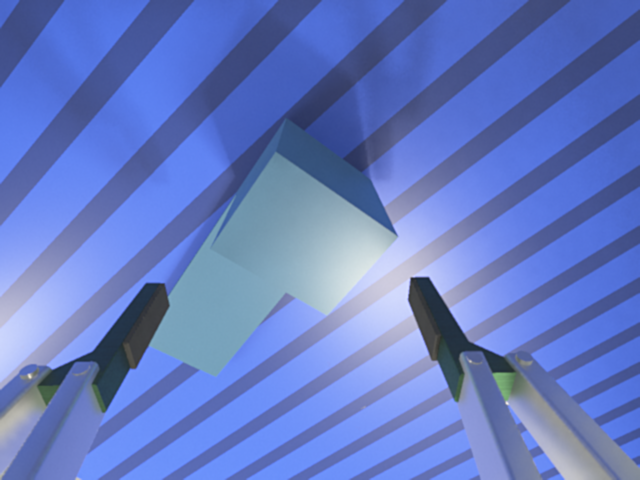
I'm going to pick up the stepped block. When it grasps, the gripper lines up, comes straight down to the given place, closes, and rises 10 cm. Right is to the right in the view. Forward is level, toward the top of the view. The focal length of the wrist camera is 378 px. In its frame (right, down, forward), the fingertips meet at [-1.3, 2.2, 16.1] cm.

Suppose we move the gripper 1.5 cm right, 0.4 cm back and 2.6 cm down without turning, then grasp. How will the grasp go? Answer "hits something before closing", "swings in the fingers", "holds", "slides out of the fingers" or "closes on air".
slides out of the fingers

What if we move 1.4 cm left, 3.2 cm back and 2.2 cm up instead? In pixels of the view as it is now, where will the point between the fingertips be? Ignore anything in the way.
[256, 387]

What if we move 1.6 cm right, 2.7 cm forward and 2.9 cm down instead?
[325, 205]

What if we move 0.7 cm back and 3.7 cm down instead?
[292, 261]
